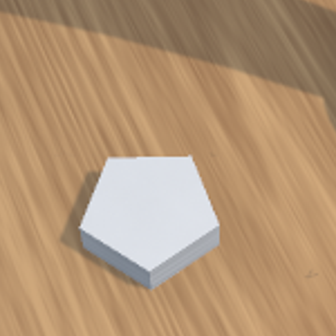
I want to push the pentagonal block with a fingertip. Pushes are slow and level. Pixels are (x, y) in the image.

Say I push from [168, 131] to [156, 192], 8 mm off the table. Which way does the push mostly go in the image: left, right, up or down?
down

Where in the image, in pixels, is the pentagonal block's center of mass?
[150, 216]

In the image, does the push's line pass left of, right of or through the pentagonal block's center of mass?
Through it

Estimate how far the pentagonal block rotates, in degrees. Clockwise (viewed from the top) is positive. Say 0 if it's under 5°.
0
